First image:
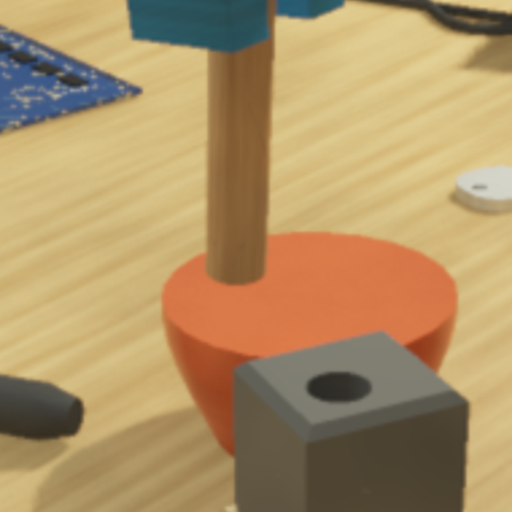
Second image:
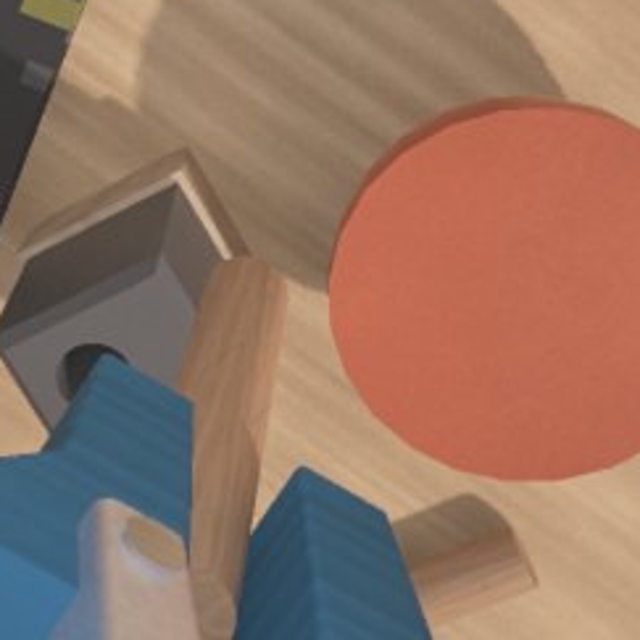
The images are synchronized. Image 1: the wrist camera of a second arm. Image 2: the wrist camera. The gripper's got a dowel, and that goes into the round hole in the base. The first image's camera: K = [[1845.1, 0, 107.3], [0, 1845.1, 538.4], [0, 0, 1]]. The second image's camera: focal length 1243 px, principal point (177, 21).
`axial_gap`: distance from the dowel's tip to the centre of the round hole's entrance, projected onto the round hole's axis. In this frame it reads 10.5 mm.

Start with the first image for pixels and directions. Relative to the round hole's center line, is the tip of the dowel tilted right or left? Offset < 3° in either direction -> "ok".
ok
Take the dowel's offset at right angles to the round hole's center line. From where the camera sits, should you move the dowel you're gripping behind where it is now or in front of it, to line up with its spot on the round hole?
In front
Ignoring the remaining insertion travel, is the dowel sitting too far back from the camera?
Yes.
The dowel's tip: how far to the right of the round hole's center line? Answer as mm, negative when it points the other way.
-16.5
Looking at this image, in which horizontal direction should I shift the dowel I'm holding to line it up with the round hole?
To the right.
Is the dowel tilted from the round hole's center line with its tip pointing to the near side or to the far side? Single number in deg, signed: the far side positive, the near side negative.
+5
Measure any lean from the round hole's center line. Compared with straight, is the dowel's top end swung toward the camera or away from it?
The top end is swung toward the camera.
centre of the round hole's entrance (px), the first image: (338, 387)
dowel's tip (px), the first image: (236, 270)
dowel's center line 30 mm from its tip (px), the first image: (239, 100)
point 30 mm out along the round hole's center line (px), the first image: (341, 209)
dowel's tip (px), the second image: (246, 294)
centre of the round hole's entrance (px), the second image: (94, 378)
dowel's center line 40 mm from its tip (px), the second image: (197, 502)
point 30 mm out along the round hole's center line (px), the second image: (54, 515)
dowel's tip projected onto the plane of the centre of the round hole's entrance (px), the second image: (249, 259)
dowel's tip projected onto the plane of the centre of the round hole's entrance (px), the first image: (237, 327)
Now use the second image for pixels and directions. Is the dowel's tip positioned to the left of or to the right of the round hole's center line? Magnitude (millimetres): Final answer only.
right, 16.9 mm
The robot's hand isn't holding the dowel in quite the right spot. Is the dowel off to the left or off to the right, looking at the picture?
It's off to the right.
